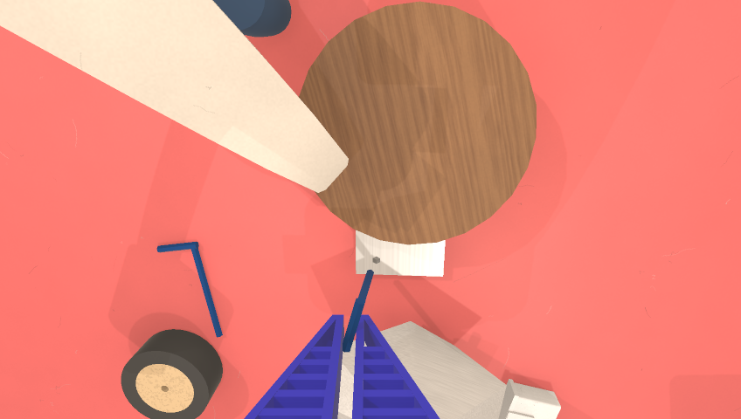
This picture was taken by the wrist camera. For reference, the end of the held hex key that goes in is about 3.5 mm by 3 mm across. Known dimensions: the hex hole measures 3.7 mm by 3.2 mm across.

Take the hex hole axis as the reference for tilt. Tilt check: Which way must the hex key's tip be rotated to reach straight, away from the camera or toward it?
The tip must be rotated 2° away from the camera.
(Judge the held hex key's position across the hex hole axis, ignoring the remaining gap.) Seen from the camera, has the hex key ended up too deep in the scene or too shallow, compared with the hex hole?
Too deep
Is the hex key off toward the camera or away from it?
away
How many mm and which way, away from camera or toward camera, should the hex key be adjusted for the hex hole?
2.1 mm toward the camera.
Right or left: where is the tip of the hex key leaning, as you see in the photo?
right
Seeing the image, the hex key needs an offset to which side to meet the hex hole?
The right
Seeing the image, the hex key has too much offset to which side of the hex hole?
The left
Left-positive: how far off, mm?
1.9 mm
